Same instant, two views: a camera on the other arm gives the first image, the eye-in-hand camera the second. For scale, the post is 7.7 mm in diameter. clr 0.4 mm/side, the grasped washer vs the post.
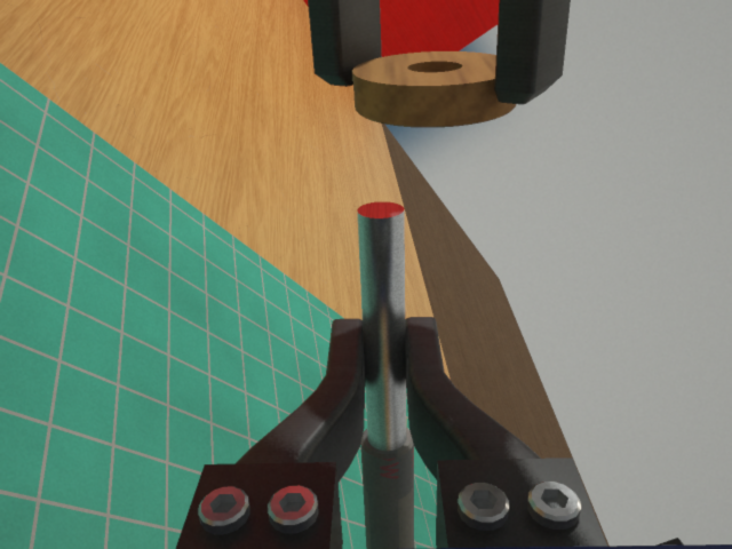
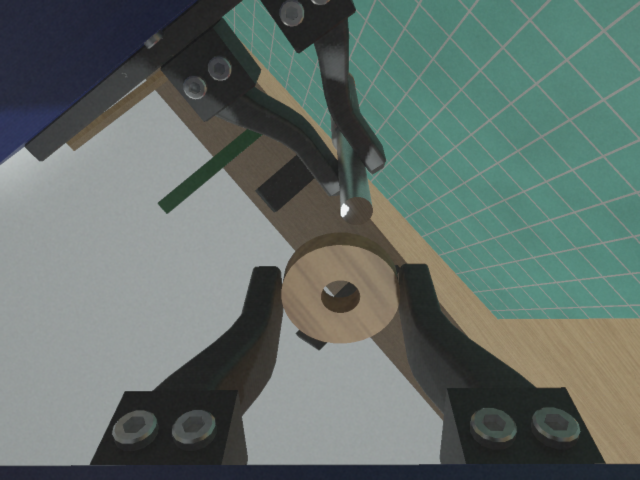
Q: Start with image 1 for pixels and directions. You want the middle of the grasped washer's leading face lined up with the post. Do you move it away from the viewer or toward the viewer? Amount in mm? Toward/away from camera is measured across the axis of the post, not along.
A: Toward, 5.9 mm

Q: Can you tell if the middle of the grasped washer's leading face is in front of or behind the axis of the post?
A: Behind

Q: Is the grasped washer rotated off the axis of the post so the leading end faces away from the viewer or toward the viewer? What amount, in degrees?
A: Away, 3.3 deg

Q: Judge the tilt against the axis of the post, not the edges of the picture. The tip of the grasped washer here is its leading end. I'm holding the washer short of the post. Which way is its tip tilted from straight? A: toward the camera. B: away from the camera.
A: B

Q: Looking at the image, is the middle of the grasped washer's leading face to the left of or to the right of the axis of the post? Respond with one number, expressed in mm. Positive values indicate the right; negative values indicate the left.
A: 8.8

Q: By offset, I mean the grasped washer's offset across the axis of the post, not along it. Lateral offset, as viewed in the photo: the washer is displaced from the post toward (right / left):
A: Right
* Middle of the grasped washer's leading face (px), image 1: (434,104)
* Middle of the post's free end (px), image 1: (380,209)
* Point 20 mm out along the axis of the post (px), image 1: (376,82)
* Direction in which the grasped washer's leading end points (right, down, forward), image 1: [0.05, 0.87, 0.50]
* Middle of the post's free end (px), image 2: (356,211)
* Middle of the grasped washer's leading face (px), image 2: (340,281)
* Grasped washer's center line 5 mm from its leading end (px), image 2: (340,294)
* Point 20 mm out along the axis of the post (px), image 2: (362,257)
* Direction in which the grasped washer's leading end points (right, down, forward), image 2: [0.03, -0.48, 0.88]
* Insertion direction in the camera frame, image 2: [0.00, -0.52, 0.85]
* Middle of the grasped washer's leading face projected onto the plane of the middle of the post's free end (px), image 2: (338,245)
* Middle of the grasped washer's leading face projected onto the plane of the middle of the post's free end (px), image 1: (433,196)

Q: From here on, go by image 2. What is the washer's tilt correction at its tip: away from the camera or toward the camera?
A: The tip needs 3.2° toward the camera.

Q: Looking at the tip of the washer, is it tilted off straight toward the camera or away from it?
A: Away

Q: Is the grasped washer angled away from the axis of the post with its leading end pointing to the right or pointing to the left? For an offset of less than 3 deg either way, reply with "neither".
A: neither
